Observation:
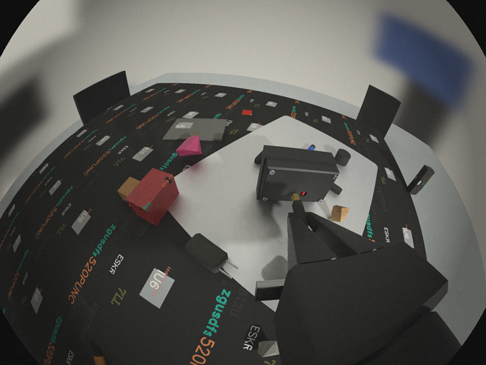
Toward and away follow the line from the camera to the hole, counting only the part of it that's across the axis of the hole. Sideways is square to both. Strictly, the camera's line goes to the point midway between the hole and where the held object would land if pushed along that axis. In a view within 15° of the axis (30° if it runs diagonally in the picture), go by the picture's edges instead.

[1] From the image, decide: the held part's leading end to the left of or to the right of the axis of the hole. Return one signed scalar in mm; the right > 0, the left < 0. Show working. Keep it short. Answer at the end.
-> Leading end at x=294, y=195, hole at x=303, y=194
Gap along the axis ≈ 3.1 mm
Pushed straight in, it lands at x=294, y=193
Its miss has a component of 9.0 px to the left
Scale that way ≈ 0.78 px/mm
Offset = 9.0 / 0.78 = 11.5 mm
So: -11.5
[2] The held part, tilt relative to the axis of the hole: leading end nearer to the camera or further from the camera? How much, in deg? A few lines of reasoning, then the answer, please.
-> If it were straight, the held part would be seen about 53° from end-on
It's seen about 51° from end-on
Its tail end leans 53 - 51 = 2° nearer to the camera, so its leading end points further from the camera
So: further, 2°
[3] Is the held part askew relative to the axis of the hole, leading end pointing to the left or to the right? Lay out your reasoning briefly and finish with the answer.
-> Leading end at x=294, y=195
30 mm back along its center line: x=300, y=215
If it were straight, that would be at x=298, y=216
The difference has a component of 1.5 px to the right
At about 0.87 px/mm, that's 1.5 / 0.87 = 1.7 mm
Its tail end leans asin(1.7 / 30) = 3° that way, so its leading end points to the left
So: left
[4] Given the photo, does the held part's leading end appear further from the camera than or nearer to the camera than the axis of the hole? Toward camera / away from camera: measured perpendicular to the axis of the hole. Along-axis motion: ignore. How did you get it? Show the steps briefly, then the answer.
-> Leading end at x=294, y=195, hole at x=303, y=194
Gap along the axis ≈ 3.1 mm
Pushed straight in, it lands at x=294, y=193
Its miss has a component of 2.8 px nearer to the camera
Scale that way ≈ 0.47 px/mm
Offset = 2.8 / 0.47 = 6.0 mm
So: nearer
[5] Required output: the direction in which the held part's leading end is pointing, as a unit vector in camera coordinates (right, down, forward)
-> [-0.01, -0.70, 0.71]
